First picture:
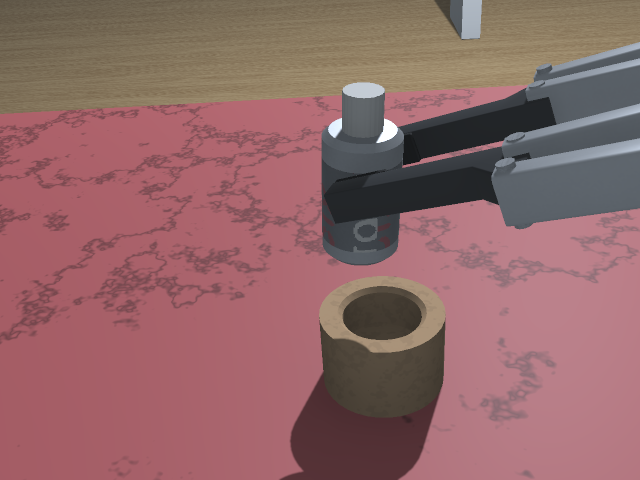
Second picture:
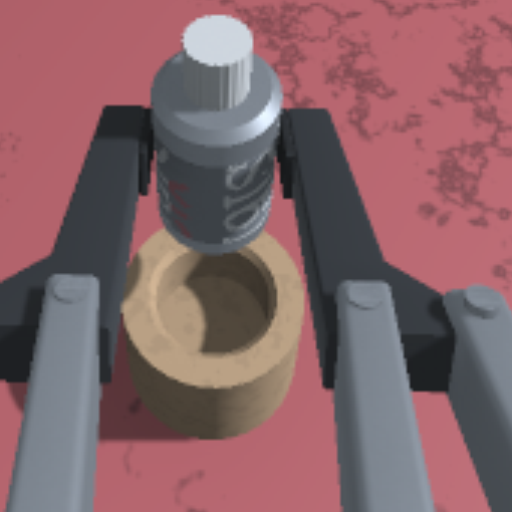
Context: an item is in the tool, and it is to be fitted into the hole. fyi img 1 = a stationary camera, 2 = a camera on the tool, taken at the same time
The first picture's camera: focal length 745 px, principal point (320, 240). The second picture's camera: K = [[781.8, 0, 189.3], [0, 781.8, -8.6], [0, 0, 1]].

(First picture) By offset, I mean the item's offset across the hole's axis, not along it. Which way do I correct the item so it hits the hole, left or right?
right
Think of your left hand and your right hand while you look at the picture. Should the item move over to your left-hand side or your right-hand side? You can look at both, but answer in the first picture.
It should move over to the right-hand side.
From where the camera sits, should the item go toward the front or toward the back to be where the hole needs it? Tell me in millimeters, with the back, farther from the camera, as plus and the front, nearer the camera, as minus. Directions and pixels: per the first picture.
-2.2 mm
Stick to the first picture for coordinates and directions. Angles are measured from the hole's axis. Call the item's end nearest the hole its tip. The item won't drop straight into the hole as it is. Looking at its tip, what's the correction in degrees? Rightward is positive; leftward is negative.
+3°
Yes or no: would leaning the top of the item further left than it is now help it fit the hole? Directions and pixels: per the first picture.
yes
